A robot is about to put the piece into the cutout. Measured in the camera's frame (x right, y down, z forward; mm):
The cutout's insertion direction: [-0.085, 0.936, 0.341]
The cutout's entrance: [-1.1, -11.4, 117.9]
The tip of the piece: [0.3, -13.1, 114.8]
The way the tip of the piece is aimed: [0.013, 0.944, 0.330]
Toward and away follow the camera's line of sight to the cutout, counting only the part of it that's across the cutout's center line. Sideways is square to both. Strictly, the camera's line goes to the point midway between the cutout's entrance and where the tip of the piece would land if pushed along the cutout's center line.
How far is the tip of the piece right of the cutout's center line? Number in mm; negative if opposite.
1.2
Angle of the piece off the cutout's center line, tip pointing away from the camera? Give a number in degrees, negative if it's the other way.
-0.7
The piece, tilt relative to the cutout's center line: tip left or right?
Right
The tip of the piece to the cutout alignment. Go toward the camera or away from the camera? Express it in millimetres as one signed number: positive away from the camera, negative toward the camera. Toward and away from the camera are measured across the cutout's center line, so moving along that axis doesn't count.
2.3
